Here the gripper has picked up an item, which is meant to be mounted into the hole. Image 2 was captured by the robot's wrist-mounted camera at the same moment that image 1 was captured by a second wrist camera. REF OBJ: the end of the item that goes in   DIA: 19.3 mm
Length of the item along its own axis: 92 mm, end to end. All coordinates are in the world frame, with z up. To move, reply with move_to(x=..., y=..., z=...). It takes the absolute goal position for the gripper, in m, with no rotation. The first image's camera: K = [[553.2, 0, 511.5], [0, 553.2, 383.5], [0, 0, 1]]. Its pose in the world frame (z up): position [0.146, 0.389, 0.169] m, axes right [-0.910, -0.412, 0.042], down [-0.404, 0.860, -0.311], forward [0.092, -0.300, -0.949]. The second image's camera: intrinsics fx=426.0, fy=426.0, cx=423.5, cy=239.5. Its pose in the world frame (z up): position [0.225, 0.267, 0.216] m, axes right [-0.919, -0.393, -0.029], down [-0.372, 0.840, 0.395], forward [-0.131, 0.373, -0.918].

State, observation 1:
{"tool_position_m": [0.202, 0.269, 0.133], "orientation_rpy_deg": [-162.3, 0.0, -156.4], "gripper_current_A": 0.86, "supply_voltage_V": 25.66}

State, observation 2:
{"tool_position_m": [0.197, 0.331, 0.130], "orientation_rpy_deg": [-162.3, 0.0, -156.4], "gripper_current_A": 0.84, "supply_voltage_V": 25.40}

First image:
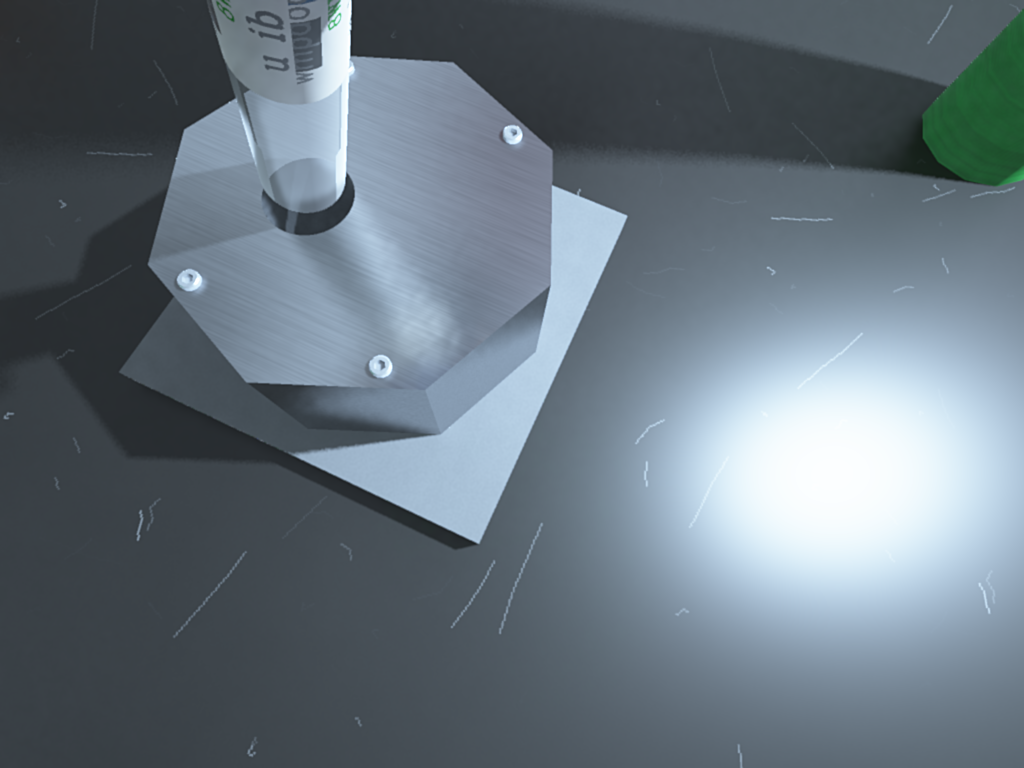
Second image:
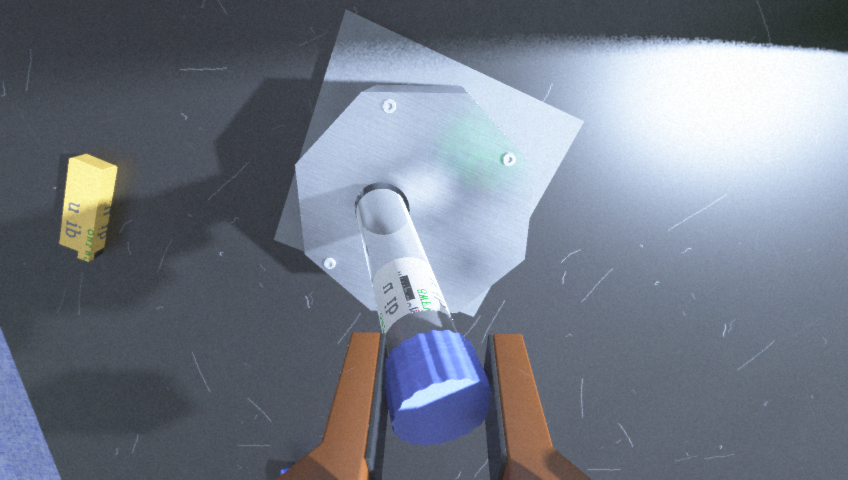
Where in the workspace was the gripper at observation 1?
[0.202, 0.269, 0.133]
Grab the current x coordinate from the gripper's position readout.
0.197 m
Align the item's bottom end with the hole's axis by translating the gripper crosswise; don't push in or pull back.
move_to(x=0.196, y=0.333, z=0.130)
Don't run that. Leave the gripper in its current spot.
move_to(x=0.197, y=0.331, z=0.130)
